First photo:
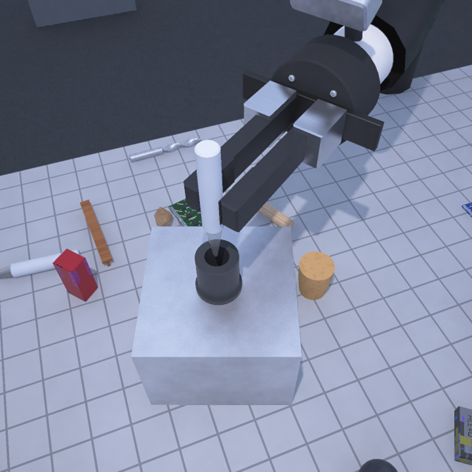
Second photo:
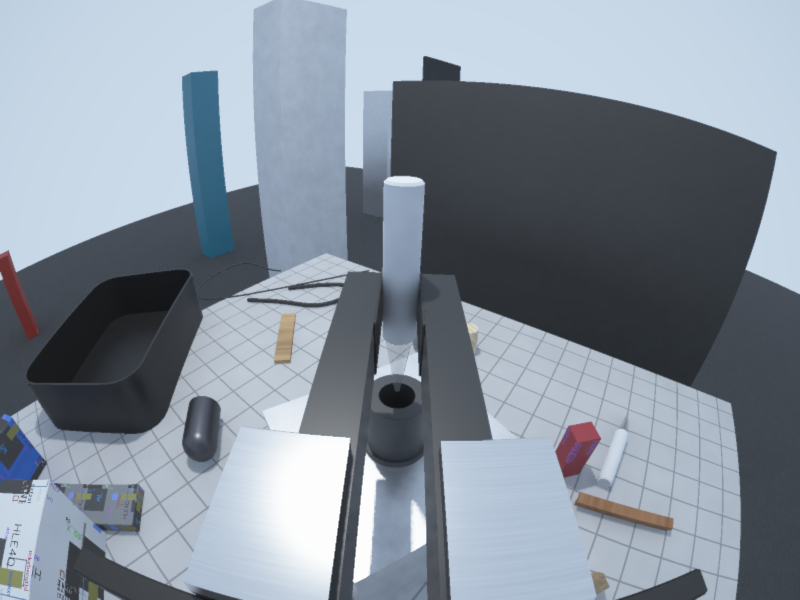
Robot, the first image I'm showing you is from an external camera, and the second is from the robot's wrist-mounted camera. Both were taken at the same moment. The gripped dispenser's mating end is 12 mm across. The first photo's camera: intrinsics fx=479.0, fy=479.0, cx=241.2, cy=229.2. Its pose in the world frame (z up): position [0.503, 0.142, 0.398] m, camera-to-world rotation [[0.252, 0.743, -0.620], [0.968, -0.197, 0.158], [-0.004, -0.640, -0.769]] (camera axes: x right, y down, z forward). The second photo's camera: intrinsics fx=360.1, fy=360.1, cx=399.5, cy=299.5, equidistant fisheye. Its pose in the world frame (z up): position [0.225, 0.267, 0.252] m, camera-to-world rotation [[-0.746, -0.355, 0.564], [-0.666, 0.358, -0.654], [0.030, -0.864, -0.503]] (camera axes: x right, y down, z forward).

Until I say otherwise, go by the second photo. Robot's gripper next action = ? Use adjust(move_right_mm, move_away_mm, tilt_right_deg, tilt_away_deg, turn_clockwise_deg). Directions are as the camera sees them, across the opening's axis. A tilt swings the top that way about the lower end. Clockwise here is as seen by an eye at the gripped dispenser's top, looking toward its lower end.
adjust(0.0, -1.3, 0, 0, 0)
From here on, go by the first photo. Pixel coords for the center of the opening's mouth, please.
(216, 256)
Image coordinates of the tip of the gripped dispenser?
(215, 255)
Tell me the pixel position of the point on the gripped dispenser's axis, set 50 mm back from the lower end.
(211, 206)
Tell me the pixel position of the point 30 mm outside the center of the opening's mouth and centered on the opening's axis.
(214, 228)
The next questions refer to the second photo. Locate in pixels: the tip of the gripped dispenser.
(397, 389)
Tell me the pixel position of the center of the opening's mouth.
(397, 395)
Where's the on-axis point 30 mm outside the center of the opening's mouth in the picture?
(398, 345)
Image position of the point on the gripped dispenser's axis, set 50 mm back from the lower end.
(400, 298)
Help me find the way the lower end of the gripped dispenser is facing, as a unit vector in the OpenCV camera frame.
[-0.03, 0.86, 0.50]
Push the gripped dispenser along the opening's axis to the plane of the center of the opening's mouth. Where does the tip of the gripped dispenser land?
(397, 393)
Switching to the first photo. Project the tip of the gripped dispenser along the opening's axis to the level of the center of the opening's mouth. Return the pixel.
(215, 257)
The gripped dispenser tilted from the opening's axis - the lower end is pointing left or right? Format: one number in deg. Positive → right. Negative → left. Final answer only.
0
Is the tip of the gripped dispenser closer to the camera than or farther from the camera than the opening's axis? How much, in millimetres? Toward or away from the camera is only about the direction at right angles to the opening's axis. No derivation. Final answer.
Closer, 1.0 mm
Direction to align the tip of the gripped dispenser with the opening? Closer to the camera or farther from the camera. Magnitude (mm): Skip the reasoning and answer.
Farther, 1.0 mm
